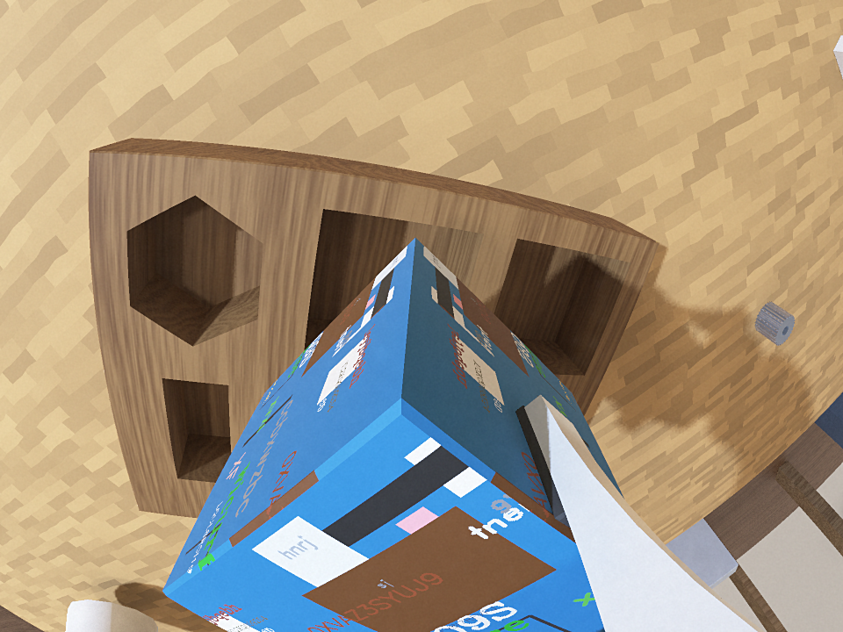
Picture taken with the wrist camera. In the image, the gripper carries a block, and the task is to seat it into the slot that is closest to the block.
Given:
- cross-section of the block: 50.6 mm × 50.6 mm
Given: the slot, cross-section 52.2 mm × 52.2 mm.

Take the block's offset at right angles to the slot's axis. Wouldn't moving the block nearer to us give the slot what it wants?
No
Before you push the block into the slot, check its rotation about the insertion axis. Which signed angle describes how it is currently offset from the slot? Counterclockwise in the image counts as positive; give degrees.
-32.3°
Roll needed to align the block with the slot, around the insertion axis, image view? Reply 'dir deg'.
ccw 32.3
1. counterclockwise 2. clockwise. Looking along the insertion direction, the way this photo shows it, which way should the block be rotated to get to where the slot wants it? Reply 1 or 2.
1
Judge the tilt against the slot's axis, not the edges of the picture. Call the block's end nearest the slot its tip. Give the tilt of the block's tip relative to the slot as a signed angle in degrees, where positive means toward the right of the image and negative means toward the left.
+11.0°
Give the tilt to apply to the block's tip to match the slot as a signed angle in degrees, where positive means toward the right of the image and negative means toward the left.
-11.0°
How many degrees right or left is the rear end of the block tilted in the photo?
11.0° left.
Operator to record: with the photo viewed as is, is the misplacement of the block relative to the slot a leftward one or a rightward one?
Leftward
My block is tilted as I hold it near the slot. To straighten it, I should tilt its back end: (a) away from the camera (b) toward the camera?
a
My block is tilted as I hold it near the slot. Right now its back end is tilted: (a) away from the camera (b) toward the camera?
b
